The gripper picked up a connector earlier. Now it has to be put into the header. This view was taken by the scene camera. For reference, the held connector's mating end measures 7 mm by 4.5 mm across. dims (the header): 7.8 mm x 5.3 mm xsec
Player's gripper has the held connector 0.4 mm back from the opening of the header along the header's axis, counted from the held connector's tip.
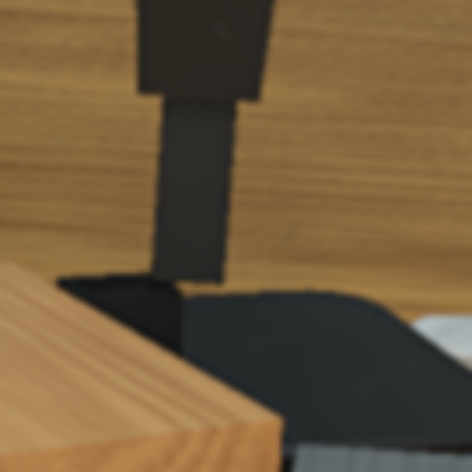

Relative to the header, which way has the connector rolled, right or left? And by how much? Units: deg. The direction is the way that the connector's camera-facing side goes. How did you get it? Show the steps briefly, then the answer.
Across its tip, its midline runs from (150, 274) to (225, 279)
Matched to the header, that would run from (152, 278) to (223, 274)
So it's rolled about 20° left
=> left, 20°
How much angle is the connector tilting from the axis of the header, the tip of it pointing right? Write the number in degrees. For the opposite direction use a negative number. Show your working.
Tip at (187, 276)
10 mm back along its center line: (194, 175)
If it were straight, that would be at (192, 172)
The difference has a component of 2.9 px right
At about 10.76 px/mm, that's 2.9 / 10.76 = 0.3 mm
Its rear end leans asin(0.3 / 10) = 2° that way, so its tip points left
=> -2
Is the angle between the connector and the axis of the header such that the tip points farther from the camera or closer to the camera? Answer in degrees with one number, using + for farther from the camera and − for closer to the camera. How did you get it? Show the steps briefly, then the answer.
If it were straight, the connector would be seen about 75° from end-on
It's seen about 70° from end-on
Its rear end leans 75 - 70 = 5° closer to the camera, so its tip points farther from the camera
=> 5
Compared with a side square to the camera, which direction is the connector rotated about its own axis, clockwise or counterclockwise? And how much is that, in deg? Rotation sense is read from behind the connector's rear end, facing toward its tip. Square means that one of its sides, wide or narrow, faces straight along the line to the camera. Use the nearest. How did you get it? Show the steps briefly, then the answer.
Across its tip, its midline runs from (150, 274) to (225, 279)
Square to the camera, that would run from (150, 274) to (225, 279)
So it's rolled about 0°
=> 0°
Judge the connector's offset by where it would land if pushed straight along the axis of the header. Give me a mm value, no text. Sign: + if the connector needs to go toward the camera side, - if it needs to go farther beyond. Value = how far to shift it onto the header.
2.1
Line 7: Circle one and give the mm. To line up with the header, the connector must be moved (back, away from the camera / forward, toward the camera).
Forward, toward the camera, 2.1 mm
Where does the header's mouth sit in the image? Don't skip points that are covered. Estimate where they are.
(119, 284)
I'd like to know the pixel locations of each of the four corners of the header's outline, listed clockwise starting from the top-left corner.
(72, 279), (150, 274), (168, 289), (88, 293)
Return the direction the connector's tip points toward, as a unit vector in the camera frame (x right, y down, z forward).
[-0.05, 0.92, 0.40]
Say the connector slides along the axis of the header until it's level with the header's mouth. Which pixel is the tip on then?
(187, 280)
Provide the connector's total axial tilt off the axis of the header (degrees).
5°
